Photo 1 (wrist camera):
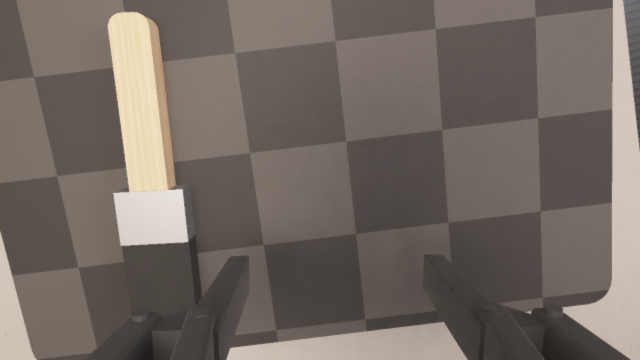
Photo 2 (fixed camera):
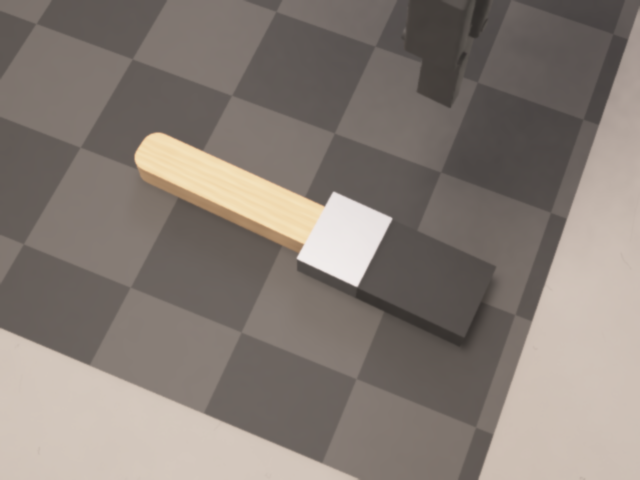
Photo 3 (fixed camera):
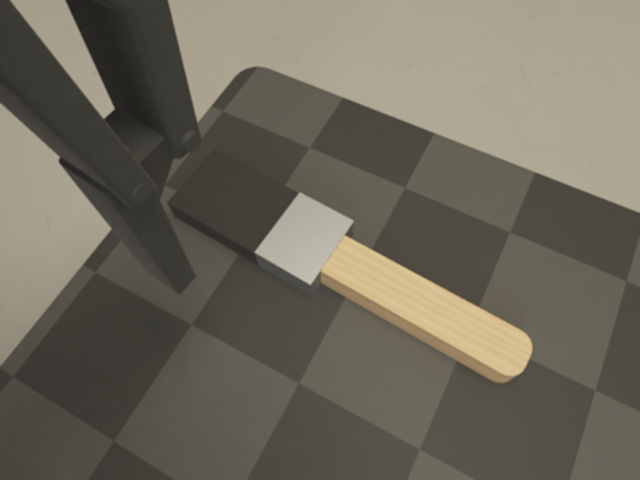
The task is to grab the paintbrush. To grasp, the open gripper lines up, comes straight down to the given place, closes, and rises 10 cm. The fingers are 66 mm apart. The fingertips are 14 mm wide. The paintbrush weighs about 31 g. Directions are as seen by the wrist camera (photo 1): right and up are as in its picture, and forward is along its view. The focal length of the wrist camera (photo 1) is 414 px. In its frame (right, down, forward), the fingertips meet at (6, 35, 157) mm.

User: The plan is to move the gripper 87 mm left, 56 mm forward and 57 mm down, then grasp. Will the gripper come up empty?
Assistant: Yes

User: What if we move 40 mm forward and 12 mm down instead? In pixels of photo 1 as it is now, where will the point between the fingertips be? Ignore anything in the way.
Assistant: (333, 279)

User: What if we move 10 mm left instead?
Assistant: (310, 272)

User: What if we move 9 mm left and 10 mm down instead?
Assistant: (313, 298)
